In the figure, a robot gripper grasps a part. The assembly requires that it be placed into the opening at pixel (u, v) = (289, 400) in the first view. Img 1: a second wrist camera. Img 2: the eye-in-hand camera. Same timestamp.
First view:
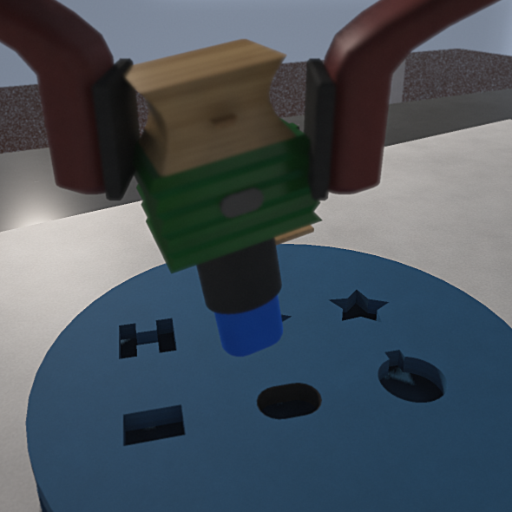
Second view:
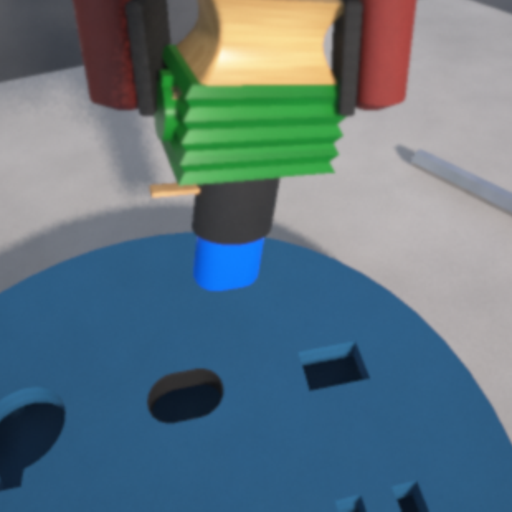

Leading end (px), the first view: (252, 338)
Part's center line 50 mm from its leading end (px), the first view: (203, 88)
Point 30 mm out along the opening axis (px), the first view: (290, 284)
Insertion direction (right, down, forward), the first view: [0.01, 0.92, 0.38]
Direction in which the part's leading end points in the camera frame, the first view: [0.15, 0.87, 0.47]
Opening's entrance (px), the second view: (185, 394)
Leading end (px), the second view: (225, 274)
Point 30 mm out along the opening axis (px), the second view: (172, 286)
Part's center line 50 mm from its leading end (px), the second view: (261, 12)
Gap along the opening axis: 23.5 mm
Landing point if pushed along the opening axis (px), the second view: (229, 355)
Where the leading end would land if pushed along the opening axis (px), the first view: (254, 430)

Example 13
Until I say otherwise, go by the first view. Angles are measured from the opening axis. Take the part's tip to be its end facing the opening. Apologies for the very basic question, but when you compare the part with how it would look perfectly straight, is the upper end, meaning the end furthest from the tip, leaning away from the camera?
No

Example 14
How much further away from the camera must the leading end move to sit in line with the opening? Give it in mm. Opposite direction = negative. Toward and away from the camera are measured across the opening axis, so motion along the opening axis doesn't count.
9.0

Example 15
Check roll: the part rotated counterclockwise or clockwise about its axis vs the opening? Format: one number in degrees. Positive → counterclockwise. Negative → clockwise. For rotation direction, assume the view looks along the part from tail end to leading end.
9

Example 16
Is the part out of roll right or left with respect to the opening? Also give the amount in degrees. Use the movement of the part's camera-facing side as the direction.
Right, 9°

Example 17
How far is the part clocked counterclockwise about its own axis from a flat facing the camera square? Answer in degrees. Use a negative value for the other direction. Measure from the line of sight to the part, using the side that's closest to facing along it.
15

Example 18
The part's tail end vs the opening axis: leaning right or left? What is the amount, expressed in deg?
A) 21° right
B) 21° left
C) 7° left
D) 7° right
C

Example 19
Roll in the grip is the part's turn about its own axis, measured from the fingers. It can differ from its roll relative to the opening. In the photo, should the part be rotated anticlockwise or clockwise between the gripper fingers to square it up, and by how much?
It should be rotated 22° clockwise between the fingers.

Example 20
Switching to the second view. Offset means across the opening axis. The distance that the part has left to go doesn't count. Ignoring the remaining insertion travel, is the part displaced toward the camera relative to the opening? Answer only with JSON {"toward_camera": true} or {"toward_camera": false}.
{"toward_camera": false}

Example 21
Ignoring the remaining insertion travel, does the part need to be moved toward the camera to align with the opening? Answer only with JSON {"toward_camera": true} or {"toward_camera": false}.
{"toward_camera": true}
